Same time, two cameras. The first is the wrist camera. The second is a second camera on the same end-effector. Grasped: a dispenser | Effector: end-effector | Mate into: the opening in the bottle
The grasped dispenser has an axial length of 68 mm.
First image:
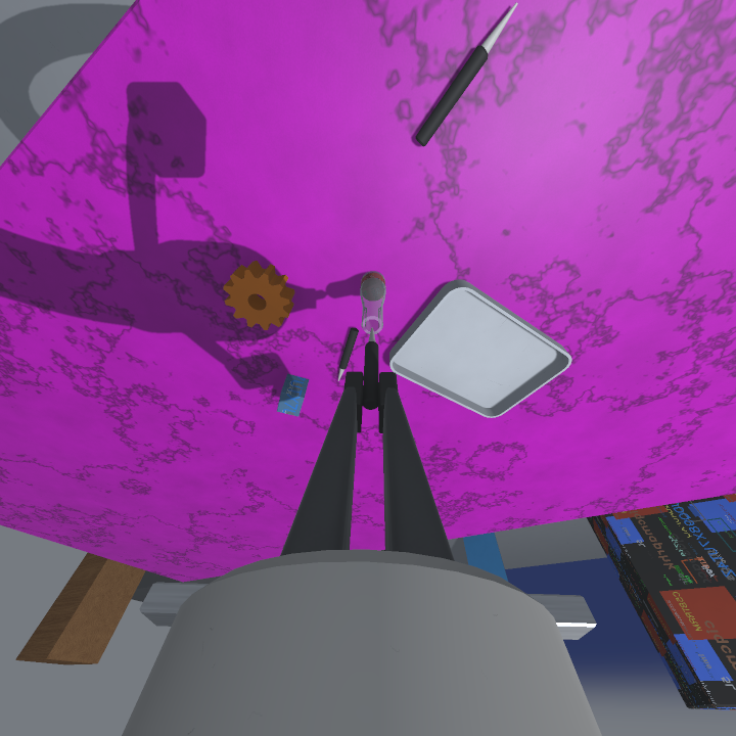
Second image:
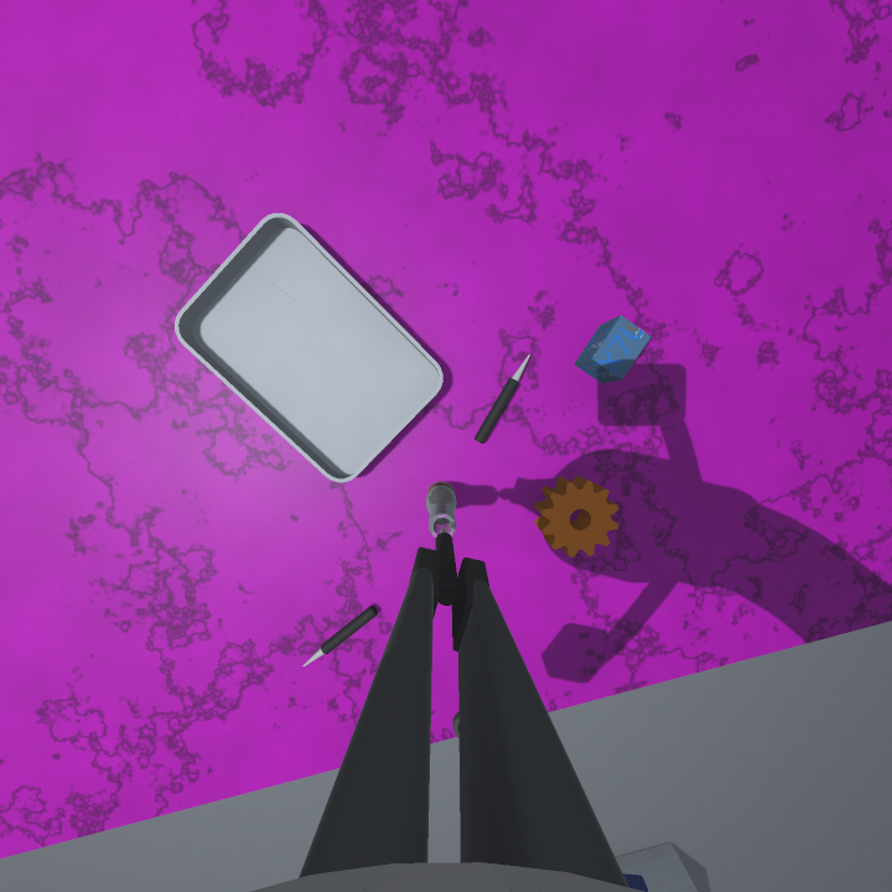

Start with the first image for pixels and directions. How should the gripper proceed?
It's lined up and straight, so guide it straight in.
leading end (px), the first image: x=372, y=328
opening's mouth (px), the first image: x=372, y=325
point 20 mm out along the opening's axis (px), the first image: x=371, y=343
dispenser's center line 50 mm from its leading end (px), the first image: x=371, y=379
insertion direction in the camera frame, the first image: [0.02, -0.65, 0.76]
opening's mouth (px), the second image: x=442, y=526
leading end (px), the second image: x=443, y=525
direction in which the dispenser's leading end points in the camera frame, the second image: [-0.03, -0.11, 0.99]
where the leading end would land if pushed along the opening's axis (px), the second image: x=443, y=525
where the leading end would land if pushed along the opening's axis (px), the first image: x=372, y=327
